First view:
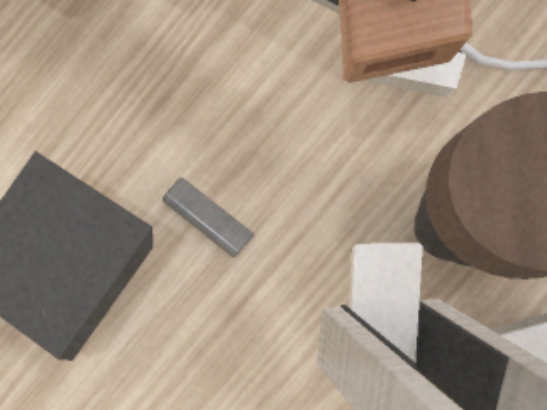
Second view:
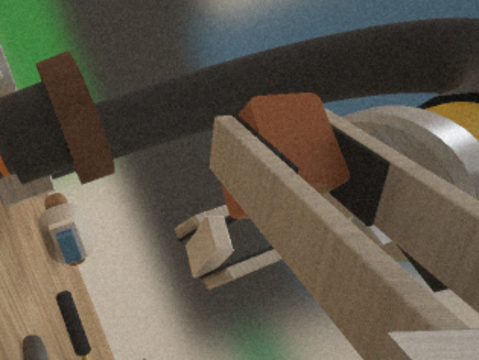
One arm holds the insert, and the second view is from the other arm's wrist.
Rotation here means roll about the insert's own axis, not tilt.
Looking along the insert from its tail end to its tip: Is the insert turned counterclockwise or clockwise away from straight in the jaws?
counterclockwise
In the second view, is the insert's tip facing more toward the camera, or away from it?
toward
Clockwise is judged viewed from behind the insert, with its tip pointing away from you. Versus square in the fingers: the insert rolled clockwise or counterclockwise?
counterclockwise
